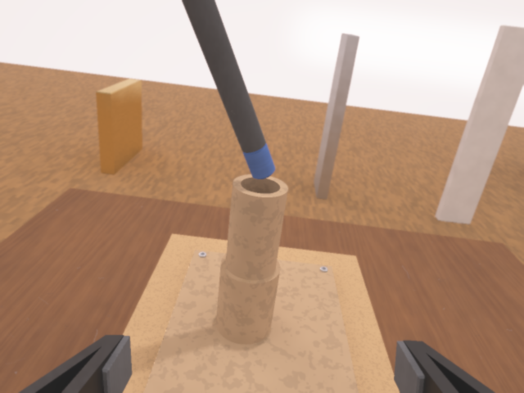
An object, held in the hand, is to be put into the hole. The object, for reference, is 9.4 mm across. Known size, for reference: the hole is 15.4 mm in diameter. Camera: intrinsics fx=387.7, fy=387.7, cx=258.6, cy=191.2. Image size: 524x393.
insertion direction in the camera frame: [-0.11, 0.90, 0.41]
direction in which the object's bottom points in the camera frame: [0.32, 0.79, 0.52]
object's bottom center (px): (264, 173)

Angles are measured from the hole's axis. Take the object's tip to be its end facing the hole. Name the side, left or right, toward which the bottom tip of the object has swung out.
right

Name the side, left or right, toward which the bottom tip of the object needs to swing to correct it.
left
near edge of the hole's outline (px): (259, 193)
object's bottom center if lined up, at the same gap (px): (261, 174)
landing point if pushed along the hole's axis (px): (263, 183)
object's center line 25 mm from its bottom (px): (242, 115)
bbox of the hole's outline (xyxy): [240, 177, 280, 193]

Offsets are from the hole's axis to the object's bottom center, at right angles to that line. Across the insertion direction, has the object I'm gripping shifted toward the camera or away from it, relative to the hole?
It has shifted away from the camera.

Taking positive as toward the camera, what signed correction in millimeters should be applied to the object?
+1.5 mm

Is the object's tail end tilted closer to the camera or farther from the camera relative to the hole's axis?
closer

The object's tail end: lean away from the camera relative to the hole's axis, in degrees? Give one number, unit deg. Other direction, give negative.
-10
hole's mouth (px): (260, 185)
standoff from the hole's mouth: 0.43 cm
